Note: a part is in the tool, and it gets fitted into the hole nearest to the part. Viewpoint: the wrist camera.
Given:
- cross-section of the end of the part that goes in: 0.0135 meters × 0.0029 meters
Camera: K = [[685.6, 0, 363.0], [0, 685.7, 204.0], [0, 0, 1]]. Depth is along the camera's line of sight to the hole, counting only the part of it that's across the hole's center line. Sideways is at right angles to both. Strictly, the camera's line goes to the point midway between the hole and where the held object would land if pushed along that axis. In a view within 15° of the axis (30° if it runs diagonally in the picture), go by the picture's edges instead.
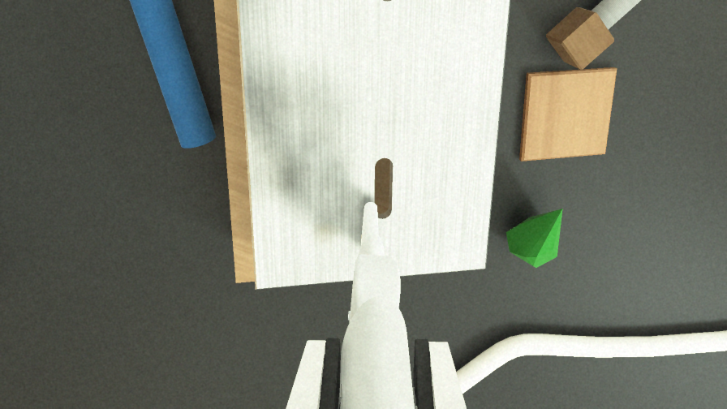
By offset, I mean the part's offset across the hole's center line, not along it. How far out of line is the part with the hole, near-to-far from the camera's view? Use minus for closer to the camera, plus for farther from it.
+6 mm
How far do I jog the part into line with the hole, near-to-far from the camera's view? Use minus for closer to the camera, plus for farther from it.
-6 mm
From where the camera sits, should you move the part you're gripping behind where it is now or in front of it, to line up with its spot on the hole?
In front
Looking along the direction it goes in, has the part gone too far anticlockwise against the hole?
No
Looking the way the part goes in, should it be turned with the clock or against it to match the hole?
Against it
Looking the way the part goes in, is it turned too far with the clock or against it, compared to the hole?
With it
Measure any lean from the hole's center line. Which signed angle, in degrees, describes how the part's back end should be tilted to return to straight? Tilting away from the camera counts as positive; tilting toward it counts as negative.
-2°
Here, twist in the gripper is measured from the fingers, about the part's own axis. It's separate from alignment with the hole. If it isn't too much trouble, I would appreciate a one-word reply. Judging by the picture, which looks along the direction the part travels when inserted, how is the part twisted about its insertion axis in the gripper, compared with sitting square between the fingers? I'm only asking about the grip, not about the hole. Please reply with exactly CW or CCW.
CW
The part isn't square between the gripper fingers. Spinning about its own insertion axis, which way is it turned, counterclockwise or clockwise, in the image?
clockwise
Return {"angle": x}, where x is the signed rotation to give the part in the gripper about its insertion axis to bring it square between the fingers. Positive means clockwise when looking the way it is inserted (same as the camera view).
{"angle": -5}
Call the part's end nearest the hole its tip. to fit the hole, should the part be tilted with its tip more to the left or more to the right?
left
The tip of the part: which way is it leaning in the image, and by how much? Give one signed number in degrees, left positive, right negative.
-12°
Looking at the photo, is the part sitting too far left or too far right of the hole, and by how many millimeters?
Too far left, 7 mm
